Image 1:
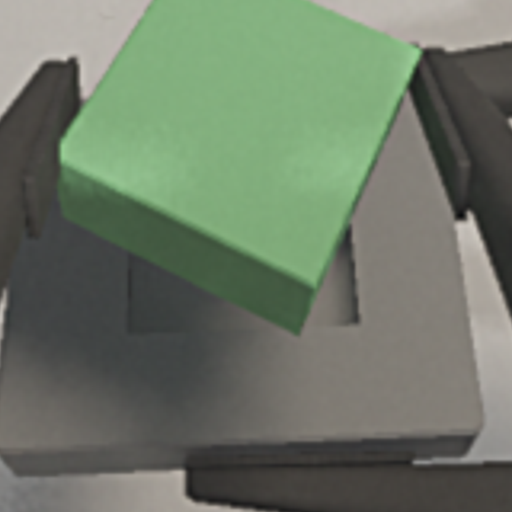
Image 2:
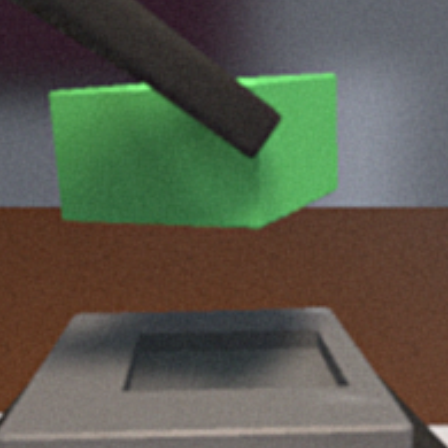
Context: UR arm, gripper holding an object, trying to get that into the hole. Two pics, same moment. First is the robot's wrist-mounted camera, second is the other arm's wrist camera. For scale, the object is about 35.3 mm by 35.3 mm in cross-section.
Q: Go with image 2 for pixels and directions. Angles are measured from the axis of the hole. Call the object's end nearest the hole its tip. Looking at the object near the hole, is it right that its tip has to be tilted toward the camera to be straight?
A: Yes

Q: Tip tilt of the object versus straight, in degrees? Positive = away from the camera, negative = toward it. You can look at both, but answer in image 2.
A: +4°

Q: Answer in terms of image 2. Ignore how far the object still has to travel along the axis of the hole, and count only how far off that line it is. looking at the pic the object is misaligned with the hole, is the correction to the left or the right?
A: to the right

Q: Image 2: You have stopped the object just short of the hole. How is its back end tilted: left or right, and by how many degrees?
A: Left, 2°

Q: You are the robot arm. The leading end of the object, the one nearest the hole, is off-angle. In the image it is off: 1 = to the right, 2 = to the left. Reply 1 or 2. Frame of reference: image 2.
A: 1
